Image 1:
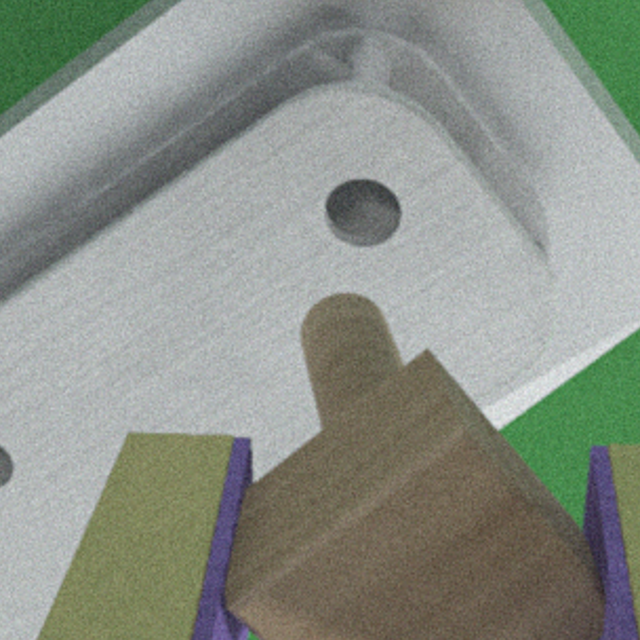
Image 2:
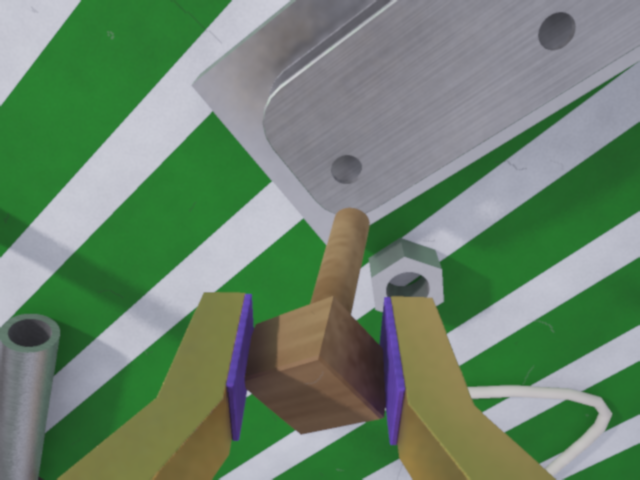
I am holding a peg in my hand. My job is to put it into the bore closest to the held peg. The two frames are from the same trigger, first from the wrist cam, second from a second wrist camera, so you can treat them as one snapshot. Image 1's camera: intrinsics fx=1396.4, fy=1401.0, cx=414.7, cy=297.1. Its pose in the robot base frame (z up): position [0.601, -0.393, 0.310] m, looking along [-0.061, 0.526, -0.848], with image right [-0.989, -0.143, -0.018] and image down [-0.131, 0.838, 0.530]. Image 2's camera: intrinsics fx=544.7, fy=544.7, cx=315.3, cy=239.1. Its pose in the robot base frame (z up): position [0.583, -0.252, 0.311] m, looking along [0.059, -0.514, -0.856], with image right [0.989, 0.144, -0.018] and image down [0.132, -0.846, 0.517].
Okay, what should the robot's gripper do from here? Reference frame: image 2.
Swing the peg's tail end 12 degrees right and 10 degrees toward the camera, pivoting on its leading end. Shift the peg 1.6 mm toward the camera. Then guide it straight in.
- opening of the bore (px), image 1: x=362, y=213
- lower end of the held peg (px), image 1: x=344, y=333
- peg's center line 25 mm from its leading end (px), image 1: x=380, y=446
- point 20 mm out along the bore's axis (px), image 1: x=353, y=304
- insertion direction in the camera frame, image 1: [0.02, -0.53, 0.85]
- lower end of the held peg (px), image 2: x=351, y=221
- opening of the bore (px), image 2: x=346, y=169
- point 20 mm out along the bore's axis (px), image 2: x=349, y=201
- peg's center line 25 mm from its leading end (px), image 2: x=333, y=296
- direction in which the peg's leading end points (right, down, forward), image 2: [0.20, -0.66, 0.72]
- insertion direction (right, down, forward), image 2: [0.02, -0.52, 0.86]
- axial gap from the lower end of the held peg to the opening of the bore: 27.9 mm
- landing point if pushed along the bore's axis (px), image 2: x=348, y=174
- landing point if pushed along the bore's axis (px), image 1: x=358, y=201
